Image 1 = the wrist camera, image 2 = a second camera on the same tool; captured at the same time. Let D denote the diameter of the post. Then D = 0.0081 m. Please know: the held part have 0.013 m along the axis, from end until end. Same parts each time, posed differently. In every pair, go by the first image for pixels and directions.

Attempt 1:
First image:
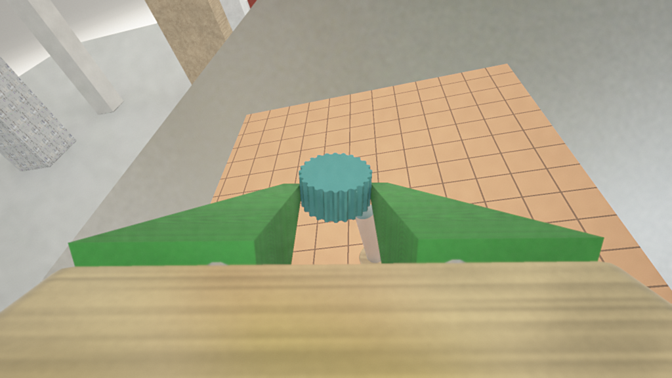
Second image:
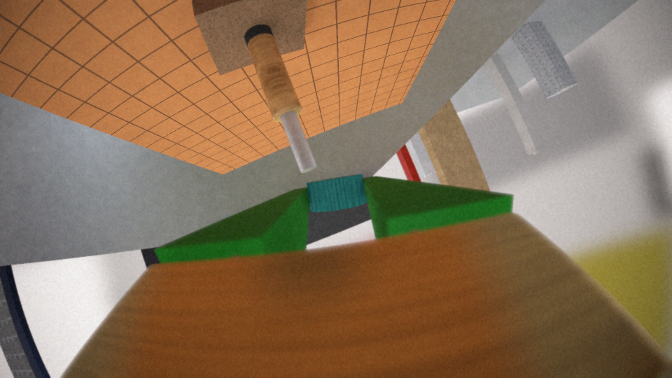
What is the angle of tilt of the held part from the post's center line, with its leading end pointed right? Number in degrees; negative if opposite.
-14.0
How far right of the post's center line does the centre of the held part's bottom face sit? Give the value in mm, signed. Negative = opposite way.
-9.1
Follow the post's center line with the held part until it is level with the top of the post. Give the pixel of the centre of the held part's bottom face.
[340, 214]
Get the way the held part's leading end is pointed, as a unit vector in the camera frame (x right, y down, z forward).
[0.01, 0.81, 0.59]

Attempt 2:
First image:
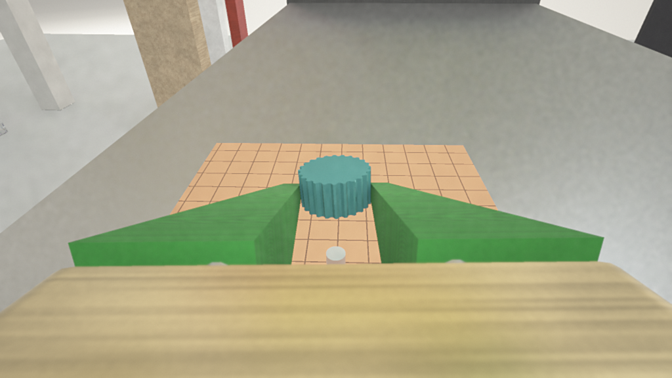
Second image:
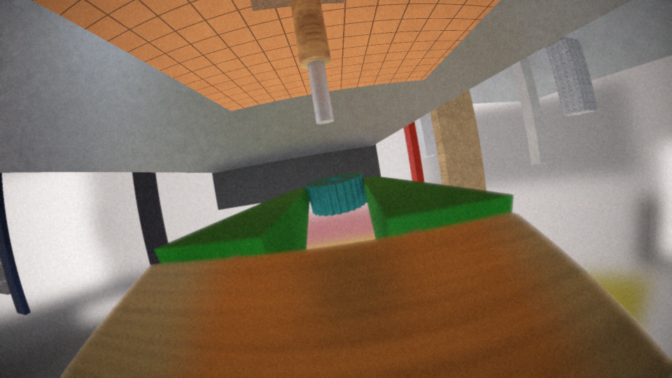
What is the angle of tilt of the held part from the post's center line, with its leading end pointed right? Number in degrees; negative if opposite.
2.7
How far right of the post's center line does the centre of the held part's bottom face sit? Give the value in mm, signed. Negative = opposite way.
0.4
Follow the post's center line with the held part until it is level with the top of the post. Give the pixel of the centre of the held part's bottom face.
[336, 250]
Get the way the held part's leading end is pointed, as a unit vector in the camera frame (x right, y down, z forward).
[0.06, 0.89, 0.46]
